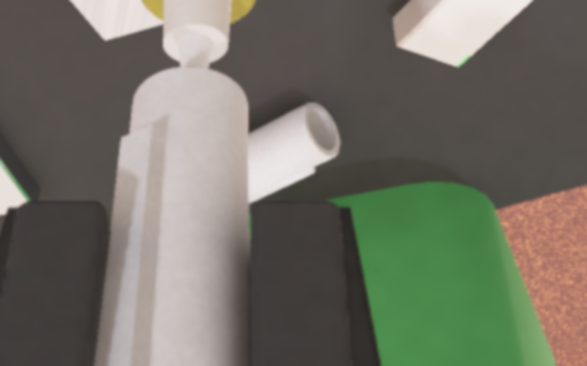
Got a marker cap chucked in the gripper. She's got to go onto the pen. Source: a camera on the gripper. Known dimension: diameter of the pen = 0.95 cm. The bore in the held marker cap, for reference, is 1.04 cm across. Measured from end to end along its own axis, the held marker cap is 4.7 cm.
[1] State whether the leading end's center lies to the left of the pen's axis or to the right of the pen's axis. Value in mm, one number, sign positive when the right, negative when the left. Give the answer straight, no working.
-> -0.3
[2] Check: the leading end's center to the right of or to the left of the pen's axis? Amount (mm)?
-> 0.3 mm left
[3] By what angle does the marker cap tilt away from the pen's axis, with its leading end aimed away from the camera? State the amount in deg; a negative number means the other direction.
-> 7
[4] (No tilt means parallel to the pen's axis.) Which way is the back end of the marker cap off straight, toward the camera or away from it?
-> Toward the camera, by 7°.
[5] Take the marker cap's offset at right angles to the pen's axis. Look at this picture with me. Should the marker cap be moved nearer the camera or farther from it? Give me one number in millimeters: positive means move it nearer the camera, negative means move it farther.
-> -4.9 mm
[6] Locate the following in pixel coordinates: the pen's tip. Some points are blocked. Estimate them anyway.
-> [194, 79]
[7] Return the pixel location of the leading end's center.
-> [190, 104]
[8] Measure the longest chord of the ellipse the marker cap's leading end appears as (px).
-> 114
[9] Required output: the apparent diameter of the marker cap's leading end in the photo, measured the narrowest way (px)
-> 76
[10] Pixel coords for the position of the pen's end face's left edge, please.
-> [182, 79]
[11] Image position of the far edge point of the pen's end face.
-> [193, 86]
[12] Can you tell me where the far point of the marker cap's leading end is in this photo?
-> [188, 141]
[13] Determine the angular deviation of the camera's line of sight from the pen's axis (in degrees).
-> 55
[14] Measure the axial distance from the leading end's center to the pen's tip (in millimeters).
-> 7.0
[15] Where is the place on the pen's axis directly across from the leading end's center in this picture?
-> [191, 127]
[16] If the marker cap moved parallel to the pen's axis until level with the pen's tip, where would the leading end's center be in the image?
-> [192, 56]
